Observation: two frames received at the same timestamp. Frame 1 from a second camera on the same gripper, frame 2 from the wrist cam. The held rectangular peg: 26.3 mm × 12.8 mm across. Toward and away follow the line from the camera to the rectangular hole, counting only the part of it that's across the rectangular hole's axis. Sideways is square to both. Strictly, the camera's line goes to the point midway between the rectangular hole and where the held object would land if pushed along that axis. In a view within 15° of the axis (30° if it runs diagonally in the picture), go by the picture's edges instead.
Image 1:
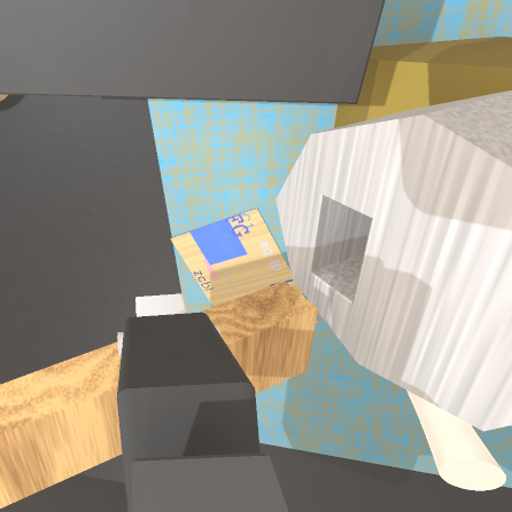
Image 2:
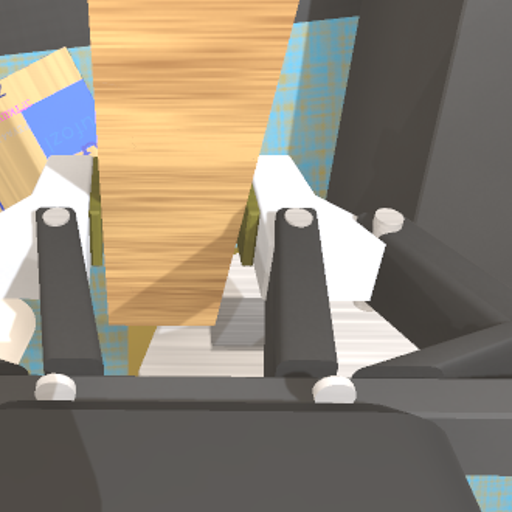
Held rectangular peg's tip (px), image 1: (295, 325)
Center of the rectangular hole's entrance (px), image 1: (336, 248)
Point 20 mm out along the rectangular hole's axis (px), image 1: (279, 269)
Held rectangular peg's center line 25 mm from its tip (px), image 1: (228, 353)
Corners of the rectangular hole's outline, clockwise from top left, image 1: (321, 195), (370, 218), (351, 303), (309, 272)
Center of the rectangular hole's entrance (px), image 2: (263, 322)
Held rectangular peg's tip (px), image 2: (160, 301)
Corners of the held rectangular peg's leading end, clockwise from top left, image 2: (109, 278), (210, 279), (214, 325), (108, 325)
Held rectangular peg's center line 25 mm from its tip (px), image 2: (165, 253)
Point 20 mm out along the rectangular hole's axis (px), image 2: (277, 288)
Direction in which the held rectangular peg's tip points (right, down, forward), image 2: [0.02, 0.60, 0.80]
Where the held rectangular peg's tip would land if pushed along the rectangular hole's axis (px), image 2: (159, 317)
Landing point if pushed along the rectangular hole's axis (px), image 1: (320, 315)
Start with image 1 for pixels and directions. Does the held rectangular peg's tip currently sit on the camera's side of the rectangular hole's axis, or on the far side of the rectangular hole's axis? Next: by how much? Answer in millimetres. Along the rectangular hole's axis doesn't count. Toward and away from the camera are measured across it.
23 mm to the far side
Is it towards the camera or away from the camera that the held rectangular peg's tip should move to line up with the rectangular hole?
Towards
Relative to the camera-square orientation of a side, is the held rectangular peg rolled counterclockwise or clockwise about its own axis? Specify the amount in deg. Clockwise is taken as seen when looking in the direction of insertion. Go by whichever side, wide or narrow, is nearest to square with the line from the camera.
33° counterclockwise
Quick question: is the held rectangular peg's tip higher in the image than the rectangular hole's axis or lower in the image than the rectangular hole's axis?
Lower
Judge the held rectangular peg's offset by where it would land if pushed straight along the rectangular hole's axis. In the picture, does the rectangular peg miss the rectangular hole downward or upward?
It misses downward in the picture.
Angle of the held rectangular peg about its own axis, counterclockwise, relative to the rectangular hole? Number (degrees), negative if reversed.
0
